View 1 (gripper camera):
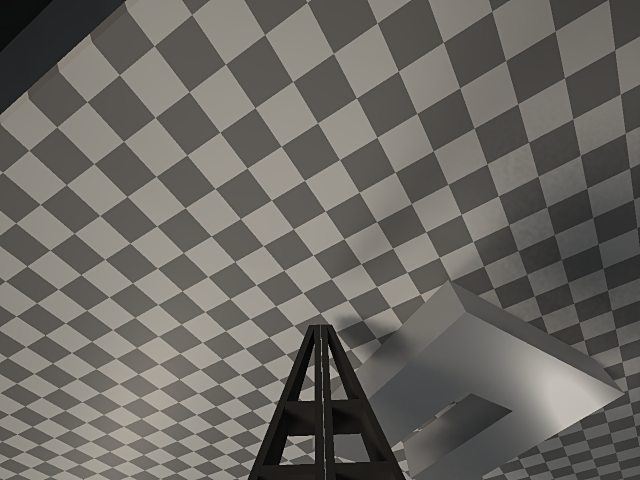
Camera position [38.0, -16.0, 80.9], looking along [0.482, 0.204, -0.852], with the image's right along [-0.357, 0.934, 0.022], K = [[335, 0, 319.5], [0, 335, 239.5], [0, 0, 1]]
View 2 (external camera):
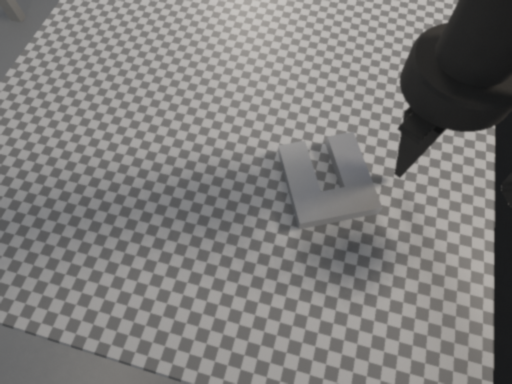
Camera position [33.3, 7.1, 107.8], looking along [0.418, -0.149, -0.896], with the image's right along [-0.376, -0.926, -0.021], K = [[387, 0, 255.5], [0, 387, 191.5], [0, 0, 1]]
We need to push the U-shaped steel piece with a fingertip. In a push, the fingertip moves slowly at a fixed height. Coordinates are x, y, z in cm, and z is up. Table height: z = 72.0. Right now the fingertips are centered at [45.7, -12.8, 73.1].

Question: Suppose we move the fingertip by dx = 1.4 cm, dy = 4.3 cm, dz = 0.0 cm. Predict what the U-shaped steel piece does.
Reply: It slides along with almost no turn.

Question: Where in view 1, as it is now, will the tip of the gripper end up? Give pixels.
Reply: [415, 383]

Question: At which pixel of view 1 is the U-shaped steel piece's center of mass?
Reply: [458, 400]

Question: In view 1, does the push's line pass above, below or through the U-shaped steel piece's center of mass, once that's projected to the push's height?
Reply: Through it
